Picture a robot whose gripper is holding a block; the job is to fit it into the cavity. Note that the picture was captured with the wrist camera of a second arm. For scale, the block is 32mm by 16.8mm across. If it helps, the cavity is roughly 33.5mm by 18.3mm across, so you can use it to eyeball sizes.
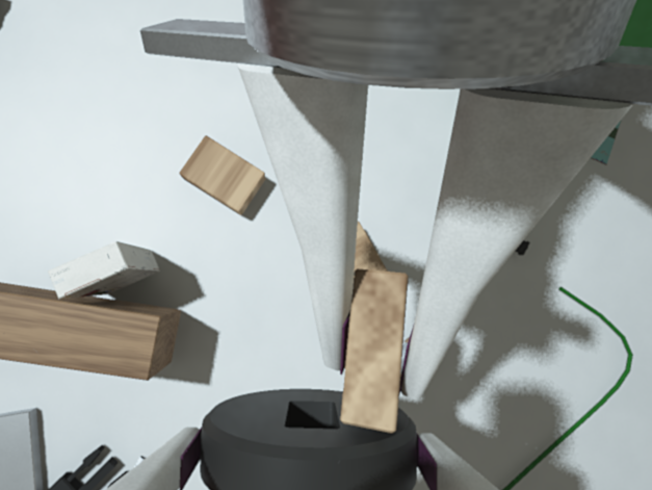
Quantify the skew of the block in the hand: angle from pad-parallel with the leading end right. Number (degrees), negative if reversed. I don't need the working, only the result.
10

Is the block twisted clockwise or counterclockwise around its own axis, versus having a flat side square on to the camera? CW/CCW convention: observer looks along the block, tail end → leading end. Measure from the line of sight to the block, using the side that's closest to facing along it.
Clockwise

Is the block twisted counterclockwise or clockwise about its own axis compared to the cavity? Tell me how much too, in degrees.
Clockwise, 13°

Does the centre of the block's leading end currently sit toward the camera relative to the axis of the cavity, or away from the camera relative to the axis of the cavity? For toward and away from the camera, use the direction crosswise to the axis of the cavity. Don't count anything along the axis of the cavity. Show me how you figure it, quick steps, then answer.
Leading end at (371, 414), cavity at (312, 413)
Gap along the axis ≈ 3.1 mm
Pushed straight in, it lands at (371, 423)
Its miss has a component of 7.6 px toward the camera
Scale that way ≈ 0.86 px/mm
Offset = 7.6 / 0.86 = 8.8 mm
=> Toward

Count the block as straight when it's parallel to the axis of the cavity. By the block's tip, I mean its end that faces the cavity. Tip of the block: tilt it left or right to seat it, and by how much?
Right by 5°

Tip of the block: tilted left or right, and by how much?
Left by 5°

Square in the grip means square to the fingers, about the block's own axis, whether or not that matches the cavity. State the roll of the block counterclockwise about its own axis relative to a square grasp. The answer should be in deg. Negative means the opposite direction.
5

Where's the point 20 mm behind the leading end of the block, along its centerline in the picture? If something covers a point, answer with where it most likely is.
(376, 353)

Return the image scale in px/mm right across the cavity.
2.8

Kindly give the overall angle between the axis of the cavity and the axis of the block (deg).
5°
